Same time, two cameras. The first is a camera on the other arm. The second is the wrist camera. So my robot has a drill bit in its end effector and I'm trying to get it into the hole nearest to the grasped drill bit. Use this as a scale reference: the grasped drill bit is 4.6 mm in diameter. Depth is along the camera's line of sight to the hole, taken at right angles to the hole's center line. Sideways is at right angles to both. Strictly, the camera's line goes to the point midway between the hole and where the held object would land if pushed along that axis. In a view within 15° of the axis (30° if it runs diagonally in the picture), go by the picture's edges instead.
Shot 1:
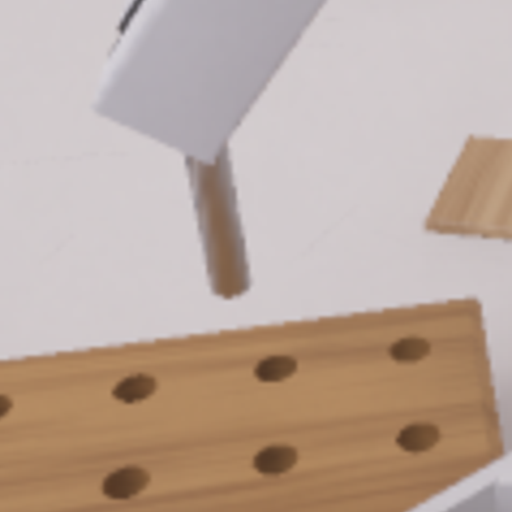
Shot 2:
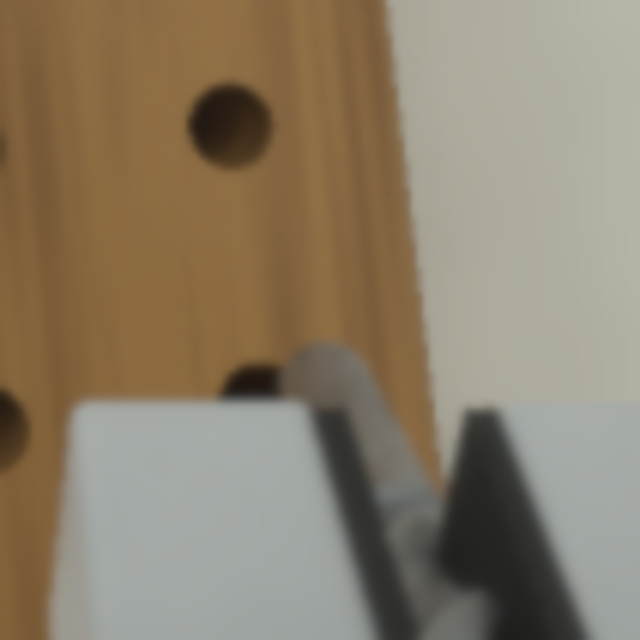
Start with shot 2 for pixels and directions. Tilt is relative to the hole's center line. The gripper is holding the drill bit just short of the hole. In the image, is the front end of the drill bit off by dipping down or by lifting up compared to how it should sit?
up

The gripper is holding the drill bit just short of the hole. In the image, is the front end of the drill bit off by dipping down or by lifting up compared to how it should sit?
up

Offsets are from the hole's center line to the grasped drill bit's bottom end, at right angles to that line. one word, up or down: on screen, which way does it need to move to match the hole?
down

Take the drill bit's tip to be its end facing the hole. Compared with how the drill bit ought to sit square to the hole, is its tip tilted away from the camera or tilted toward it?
Away from the camera
